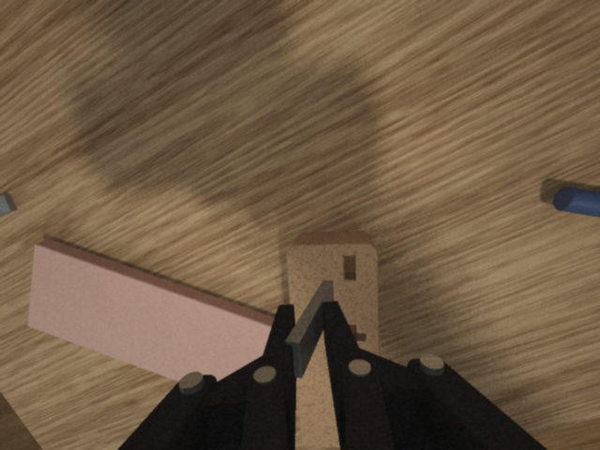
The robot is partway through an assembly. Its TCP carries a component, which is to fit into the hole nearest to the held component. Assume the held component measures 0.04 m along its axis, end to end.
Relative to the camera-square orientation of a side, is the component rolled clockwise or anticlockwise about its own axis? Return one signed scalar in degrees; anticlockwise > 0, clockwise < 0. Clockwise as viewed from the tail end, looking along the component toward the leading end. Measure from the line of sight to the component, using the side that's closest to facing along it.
28

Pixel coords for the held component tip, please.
[328, 292]

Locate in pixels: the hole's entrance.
[350, 268]

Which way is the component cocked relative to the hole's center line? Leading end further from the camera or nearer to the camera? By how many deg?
Nearer, 1 deg

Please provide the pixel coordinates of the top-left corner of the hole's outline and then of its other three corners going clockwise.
[343, 256], [355, 256], [356, 280], [344, 280]

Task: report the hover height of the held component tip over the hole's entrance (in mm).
20 mm

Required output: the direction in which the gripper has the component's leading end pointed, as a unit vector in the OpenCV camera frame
[0.30, -0.19, 0.93]

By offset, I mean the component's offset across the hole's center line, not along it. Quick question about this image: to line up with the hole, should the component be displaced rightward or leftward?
It should be displaced rightward.

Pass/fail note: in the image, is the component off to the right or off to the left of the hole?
Off to the left

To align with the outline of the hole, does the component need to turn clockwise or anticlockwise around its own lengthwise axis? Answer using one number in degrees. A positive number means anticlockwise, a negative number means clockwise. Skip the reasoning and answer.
0

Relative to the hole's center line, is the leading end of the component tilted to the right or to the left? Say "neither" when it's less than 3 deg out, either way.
Right

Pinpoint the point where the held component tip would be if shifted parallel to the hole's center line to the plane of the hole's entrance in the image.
[330, 273]

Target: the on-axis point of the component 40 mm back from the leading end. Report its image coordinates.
[293, 359]

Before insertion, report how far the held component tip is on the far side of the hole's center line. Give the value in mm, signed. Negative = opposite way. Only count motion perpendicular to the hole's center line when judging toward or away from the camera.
3

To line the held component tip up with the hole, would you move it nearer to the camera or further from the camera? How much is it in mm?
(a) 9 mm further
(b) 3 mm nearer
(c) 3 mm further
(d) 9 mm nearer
b

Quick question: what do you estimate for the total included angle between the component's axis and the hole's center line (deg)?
11 deg
